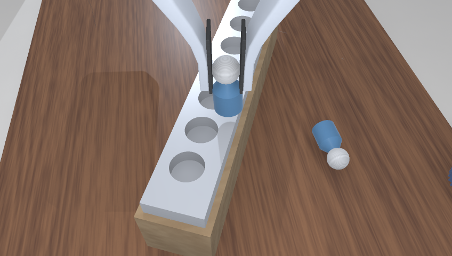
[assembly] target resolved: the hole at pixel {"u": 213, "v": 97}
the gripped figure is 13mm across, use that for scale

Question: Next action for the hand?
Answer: Tilt the gripped figure's top 3° right and 2° to the near side, pivoting on its lower end. Shift the gripped figure 0.67 cm left and 1.10 cm to the far side. Then guide it straight in.
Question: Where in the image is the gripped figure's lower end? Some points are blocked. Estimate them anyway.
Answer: (228, 107)
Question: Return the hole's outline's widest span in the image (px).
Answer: 31
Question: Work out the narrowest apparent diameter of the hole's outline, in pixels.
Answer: 23
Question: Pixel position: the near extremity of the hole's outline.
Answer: (213, 109)
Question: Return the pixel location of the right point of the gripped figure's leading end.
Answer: (241, 106)
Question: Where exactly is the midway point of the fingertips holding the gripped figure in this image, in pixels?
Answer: (225, 83)
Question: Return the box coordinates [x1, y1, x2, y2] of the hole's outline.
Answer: [198, 86, 229, 109]
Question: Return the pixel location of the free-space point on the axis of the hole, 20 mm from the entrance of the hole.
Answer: (212, 66)
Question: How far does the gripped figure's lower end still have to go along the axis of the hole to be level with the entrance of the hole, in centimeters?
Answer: 0.56 cm
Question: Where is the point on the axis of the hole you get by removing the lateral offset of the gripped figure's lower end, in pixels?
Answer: (213, 89)
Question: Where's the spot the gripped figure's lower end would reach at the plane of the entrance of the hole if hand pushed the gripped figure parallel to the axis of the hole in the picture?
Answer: (228, 115)
